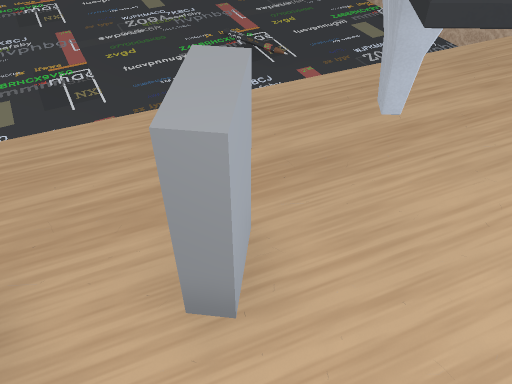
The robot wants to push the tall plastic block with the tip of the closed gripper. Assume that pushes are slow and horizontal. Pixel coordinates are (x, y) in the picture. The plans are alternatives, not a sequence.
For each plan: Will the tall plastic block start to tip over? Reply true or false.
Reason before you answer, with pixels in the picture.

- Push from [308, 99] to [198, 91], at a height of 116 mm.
Center of mass: [215, 192]
The push is 116 mm up, and the edge of the base is 15 mm past the center of mass.
Tipping takes table friction over about 0.1, and most tables have more.
Answer: true

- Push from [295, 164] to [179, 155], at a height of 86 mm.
Center of mass: [215, 192]
The push is 86 mm up, and the edge of the base is 14 mm past the center of mass.
Tipping takes table friction over about 0.2, and most tables have more.
Answer: true
